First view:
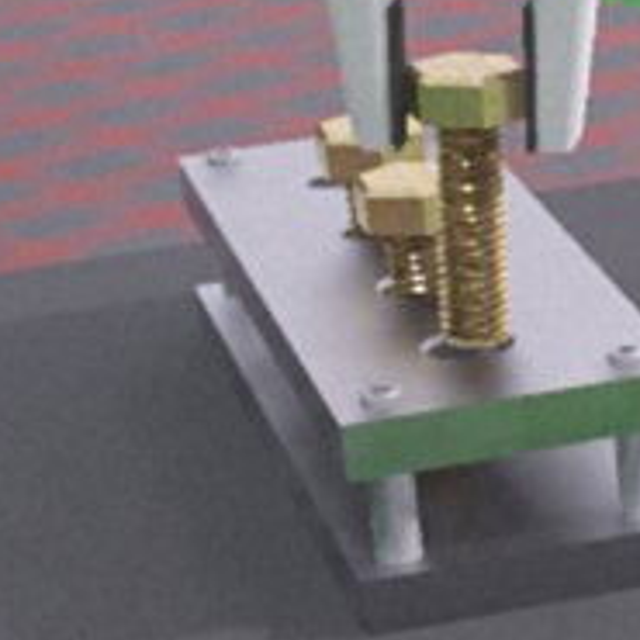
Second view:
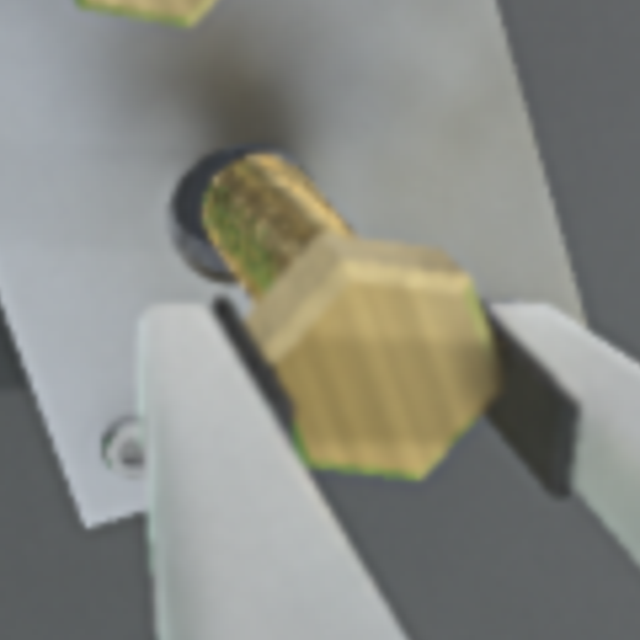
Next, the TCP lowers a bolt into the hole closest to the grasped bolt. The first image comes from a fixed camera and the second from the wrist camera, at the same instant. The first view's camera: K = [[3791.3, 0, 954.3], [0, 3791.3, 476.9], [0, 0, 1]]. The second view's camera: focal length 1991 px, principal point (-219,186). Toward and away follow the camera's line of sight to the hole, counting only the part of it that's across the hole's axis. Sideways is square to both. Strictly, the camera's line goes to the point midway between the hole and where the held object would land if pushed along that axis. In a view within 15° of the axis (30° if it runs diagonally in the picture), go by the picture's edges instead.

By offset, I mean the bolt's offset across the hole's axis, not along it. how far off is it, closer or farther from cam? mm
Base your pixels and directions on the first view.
farther, 1 mm

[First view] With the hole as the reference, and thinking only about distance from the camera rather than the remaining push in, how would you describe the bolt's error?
Further from the camera than the target

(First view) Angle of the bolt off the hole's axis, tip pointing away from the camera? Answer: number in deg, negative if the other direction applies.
-1.2

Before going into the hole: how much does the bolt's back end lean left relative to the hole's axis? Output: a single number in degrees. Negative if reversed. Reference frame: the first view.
-3.9

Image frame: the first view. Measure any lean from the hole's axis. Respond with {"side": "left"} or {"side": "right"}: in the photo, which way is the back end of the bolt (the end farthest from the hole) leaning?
{"side": "right"}
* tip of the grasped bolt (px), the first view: (475,338)
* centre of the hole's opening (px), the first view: (468,344)
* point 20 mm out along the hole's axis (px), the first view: (449,174)
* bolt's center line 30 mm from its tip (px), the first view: (466,79)
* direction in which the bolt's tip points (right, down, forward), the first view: [-0.01, 0.94, 0.33]
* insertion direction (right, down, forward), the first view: [0.06, 0.93, 0.36]
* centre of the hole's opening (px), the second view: (243,216)
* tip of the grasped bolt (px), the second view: (256,206)
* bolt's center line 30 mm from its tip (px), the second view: (377,367)
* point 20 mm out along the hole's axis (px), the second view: (294,325)
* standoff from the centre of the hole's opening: 0 mm
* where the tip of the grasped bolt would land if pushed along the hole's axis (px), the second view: (255,204)
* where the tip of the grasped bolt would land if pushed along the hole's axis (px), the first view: (476,341)

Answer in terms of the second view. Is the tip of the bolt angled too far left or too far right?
Too far left

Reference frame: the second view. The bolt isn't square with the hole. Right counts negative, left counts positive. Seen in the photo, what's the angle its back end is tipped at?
-4.1°
